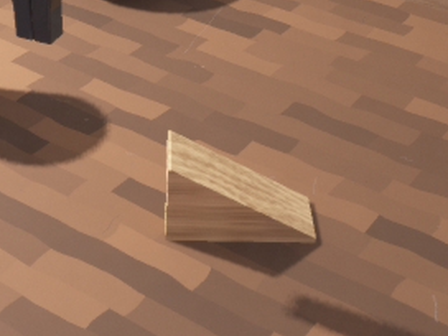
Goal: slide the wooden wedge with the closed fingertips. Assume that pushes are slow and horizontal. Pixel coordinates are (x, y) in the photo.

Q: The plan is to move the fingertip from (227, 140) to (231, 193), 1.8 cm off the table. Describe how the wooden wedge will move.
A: It slides, and turns clockwise by about 25° (seen from above).
